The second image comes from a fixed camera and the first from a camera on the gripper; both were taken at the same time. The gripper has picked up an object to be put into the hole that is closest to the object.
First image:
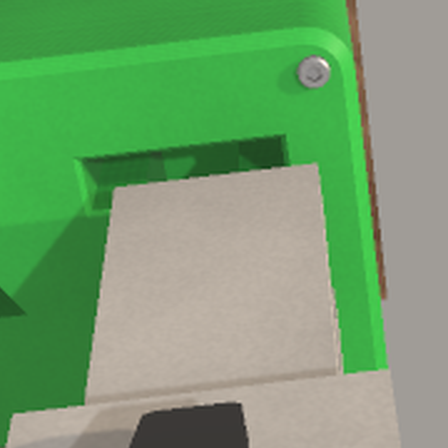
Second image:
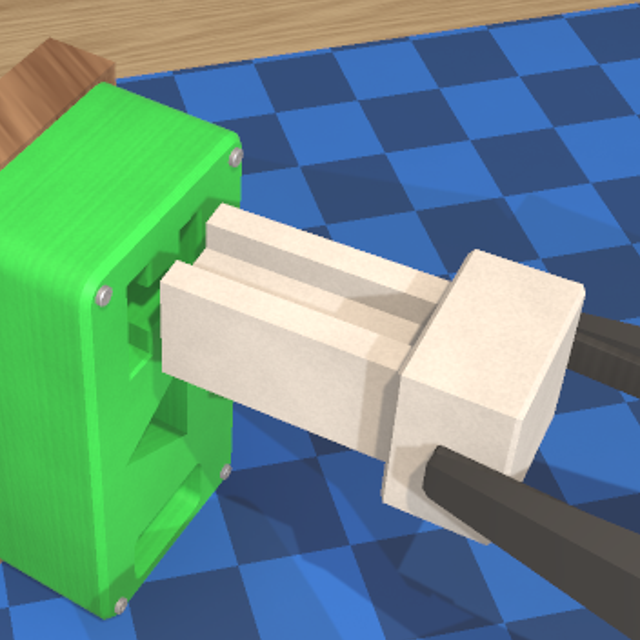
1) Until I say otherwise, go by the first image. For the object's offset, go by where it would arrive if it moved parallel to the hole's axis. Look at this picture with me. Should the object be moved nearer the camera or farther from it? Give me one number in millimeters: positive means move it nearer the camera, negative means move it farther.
-0.6 mm
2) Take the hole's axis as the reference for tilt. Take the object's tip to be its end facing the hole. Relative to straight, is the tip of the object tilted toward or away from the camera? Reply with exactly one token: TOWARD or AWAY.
TOWARD
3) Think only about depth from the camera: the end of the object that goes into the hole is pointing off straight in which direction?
Toward the camera
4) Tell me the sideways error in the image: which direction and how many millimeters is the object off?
Right, 5.0 mm
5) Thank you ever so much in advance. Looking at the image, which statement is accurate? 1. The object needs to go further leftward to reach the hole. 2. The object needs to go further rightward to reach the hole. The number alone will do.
1
